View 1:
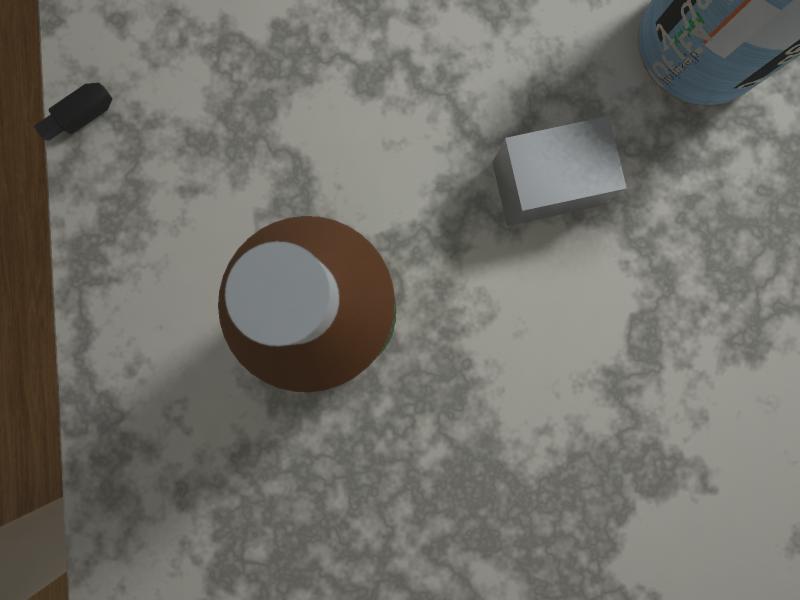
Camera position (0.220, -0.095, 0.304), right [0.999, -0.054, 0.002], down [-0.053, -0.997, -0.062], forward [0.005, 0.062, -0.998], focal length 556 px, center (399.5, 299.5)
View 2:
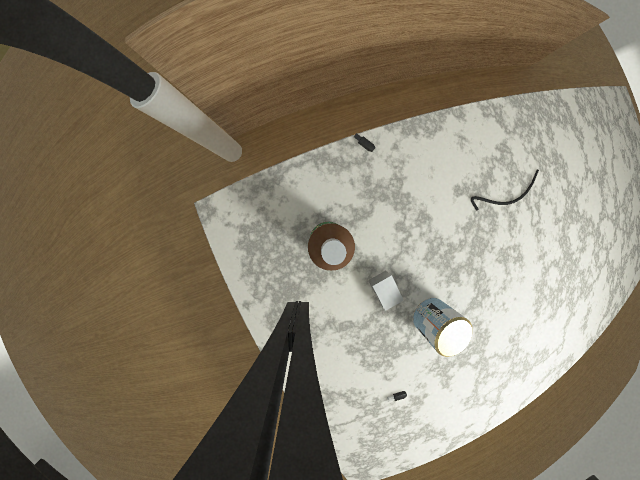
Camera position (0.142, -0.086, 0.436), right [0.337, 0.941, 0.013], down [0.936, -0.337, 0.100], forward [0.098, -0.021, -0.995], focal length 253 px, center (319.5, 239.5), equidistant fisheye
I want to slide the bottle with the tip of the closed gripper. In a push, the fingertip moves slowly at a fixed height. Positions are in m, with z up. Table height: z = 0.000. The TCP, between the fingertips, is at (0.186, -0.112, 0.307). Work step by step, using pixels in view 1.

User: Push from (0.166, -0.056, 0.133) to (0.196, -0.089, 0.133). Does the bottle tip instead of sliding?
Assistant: Center of mass: (323, 309)
Path: (218, 220) to (317, 321)
The push is 0.133 m up, and the edge of the base is 0.031 m past the center of mass.
Tipping takes table friction over about 0.2, and most tables have more.
Answer: Yes.
